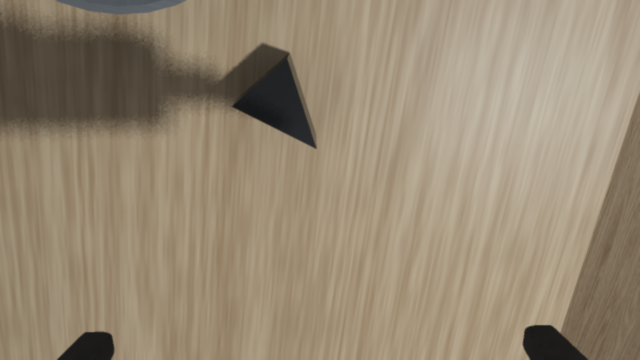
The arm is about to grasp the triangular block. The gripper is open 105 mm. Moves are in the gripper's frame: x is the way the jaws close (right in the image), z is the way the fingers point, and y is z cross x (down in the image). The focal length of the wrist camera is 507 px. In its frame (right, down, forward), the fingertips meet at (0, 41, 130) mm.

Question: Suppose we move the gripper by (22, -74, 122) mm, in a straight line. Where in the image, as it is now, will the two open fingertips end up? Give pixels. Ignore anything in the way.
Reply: (245, 18) and (487, 16)

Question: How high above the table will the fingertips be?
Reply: 47 mm

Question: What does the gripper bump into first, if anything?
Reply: Nothing
